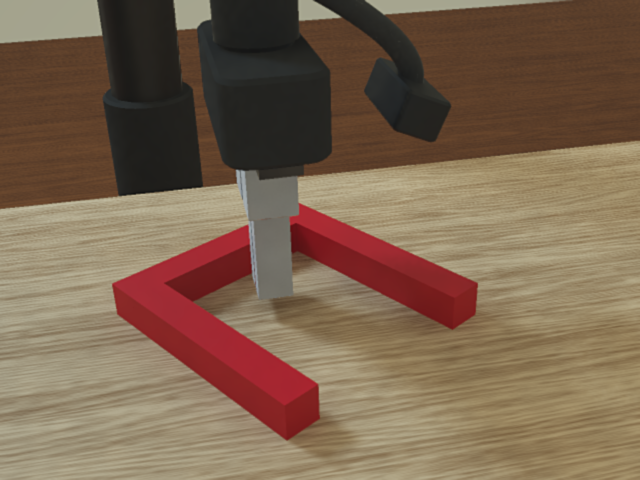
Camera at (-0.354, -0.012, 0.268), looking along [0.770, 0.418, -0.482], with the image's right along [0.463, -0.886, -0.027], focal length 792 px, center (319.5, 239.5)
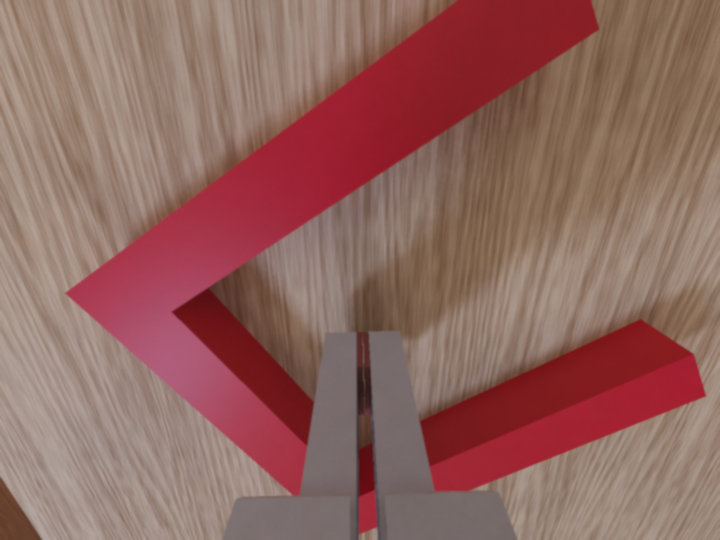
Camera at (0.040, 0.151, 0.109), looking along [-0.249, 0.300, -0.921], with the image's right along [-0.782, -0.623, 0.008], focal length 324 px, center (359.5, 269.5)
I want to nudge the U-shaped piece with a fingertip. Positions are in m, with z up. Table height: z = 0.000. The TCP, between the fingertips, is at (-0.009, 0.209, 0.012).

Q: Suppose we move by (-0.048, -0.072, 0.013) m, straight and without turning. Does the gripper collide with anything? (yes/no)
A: no

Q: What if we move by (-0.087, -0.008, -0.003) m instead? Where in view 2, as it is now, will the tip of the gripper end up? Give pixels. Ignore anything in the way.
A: (529, 437)

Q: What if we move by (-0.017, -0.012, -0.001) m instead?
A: (419, 357)
